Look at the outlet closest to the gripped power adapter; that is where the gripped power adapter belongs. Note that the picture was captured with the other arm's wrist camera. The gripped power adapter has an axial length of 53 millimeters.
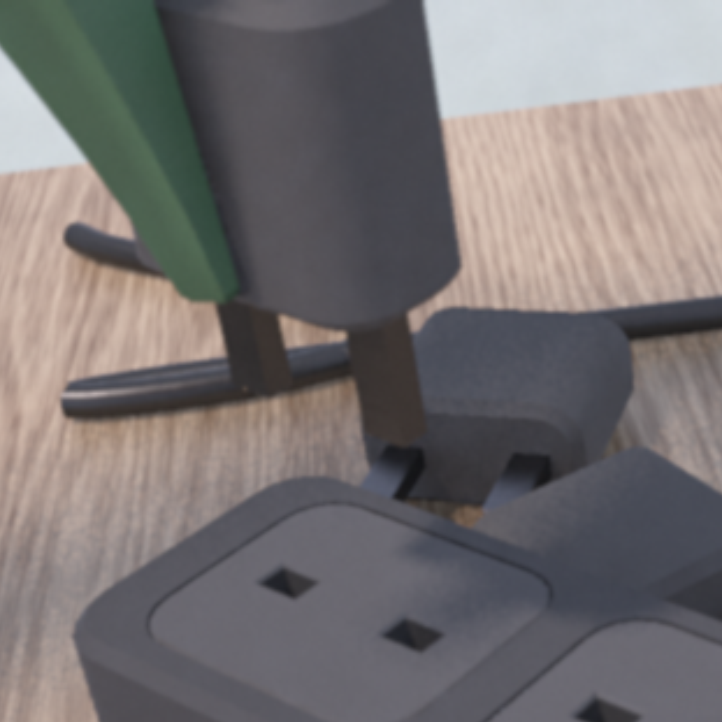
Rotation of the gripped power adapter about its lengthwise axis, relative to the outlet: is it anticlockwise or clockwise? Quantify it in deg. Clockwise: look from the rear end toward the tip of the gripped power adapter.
1 deg clockwise
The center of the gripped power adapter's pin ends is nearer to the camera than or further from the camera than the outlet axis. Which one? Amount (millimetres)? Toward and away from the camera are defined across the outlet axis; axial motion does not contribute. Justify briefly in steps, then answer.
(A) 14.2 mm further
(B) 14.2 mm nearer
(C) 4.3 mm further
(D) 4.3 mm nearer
Tip at [328, 411], outlet at [349, 606]
Gap along the axis ≈ 30.7 mm
Pushed straight in, it lands at [370, 621]
Its miss has a component of 19.2 px nearer to the camera
Scale that way ≈ 4.5 px/mm
Offset = 19.2 / 4.5 = 4.3 mm
Answer: D
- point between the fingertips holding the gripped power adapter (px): [300, 253]
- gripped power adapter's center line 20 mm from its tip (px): [297, 256]
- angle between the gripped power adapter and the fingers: 14 deg
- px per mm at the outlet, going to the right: 7.9
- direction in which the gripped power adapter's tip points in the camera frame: [0.06, 0.82, 0.57]
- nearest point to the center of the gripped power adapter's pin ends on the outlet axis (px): [306, 397]
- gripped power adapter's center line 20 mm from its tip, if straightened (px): [297, 256]
